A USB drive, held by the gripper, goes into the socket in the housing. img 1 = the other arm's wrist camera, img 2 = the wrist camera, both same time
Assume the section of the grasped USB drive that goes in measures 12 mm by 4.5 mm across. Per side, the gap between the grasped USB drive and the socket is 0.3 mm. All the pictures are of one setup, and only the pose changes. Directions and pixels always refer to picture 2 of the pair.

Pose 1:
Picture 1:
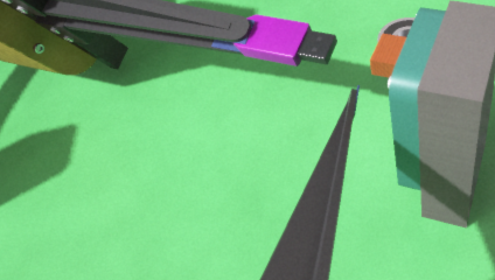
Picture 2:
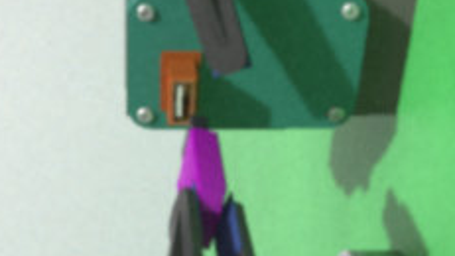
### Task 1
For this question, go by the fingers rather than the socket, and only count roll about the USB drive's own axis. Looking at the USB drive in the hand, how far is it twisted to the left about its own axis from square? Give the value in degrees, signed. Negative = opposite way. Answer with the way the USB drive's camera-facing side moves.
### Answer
8
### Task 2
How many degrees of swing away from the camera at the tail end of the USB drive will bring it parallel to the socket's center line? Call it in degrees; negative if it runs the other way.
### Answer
-1
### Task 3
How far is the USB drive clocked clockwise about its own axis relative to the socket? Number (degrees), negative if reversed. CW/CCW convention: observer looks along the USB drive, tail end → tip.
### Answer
11
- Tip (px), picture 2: (193, 134)
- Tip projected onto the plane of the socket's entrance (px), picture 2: (189, 102)

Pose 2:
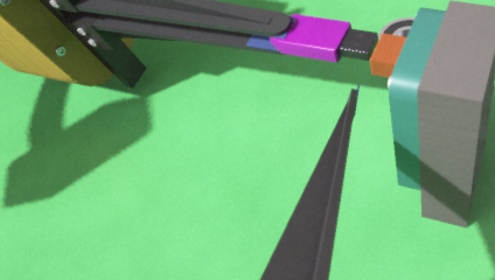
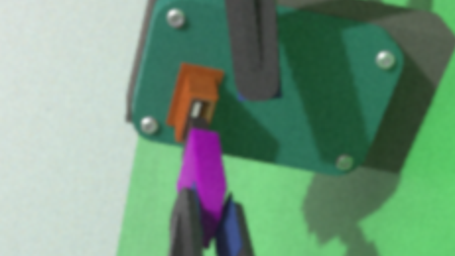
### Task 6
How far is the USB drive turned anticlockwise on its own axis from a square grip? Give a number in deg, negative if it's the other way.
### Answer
8
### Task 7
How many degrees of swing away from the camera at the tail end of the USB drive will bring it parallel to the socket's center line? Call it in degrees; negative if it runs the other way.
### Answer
0
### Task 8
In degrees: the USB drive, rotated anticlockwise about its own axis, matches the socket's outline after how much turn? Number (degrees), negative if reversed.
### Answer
0
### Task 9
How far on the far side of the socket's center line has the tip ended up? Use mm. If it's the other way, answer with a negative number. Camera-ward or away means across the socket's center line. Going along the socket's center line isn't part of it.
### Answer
3.2
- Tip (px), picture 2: (194, 136)
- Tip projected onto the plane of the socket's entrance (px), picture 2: (193, 132)
